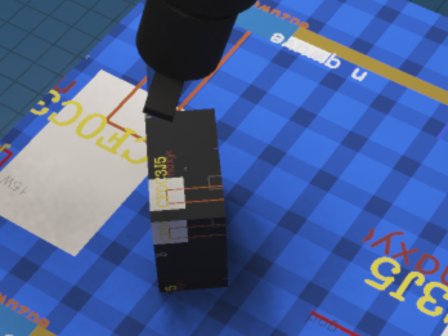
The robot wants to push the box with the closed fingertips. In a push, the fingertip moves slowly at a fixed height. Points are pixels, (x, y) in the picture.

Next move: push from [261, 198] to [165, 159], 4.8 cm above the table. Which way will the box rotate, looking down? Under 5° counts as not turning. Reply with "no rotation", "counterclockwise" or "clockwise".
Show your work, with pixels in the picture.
In the picture, it goes mostly left.
The center of mass is at [186, 200].
The push's line passes above the center of mass.
Pushing left, above the center of mass, turns it counterclockwise.
Answer: counterclockwise
